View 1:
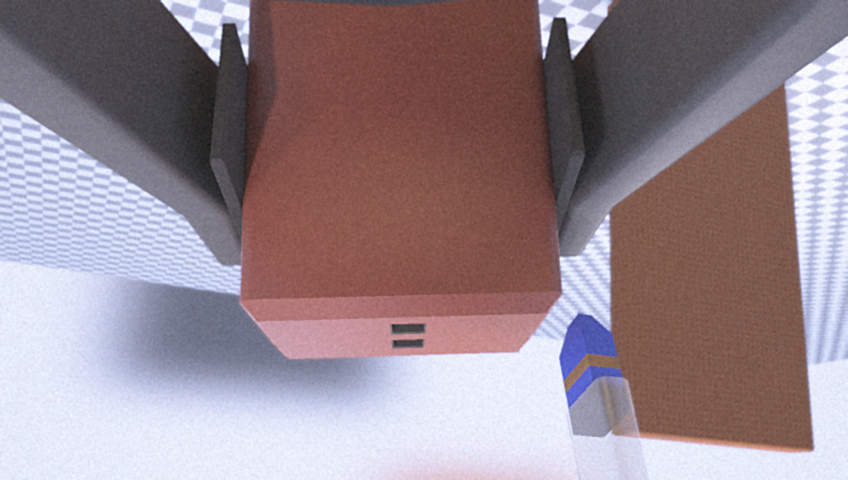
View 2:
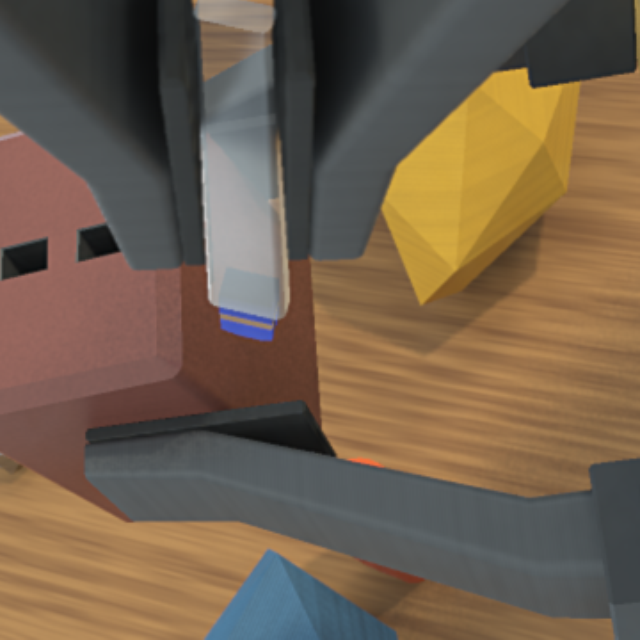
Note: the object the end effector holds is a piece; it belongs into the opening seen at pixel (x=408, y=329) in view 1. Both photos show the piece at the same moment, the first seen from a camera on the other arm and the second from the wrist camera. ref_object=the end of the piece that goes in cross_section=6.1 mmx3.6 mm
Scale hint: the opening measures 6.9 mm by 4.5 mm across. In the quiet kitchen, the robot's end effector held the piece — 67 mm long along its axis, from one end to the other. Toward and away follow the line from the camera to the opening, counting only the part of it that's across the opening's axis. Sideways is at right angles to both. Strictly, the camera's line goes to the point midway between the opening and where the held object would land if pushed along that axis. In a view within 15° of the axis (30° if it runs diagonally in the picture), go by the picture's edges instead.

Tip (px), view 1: (579, 320)
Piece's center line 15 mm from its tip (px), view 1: (605, 441)
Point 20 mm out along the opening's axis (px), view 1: (412, 477)
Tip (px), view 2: (251, 331)
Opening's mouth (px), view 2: (101, 240)
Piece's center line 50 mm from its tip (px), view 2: (240, 118)
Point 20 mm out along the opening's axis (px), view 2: (22, 172)
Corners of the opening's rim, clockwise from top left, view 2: (77, 230), (124, 219), (124, 249), (77, 260)
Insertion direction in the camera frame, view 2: [0.36, 0.42, 0.83]
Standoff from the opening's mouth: 4 mm
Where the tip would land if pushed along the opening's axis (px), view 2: (263, 343)
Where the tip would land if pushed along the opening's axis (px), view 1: (576, 286)
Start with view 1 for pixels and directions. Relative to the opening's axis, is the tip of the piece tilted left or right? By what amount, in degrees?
Left, 4°
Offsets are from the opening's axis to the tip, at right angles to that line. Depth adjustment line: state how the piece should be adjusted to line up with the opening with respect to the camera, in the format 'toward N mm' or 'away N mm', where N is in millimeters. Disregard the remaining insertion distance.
away 20 mm
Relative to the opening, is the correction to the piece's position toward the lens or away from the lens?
Away from the lens
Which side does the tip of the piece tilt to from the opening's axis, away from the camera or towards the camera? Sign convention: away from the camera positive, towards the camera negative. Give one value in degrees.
+22
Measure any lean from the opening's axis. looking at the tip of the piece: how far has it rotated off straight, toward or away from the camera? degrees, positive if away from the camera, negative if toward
+22°
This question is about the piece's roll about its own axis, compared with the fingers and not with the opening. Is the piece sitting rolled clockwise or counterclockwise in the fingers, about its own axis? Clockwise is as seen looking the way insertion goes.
Clockwise
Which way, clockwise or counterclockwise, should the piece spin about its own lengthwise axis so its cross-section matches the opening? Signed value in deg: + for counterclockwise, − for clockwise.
+17
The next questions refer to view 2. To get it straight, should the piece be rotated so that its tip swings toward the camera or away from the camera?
Toward the camera
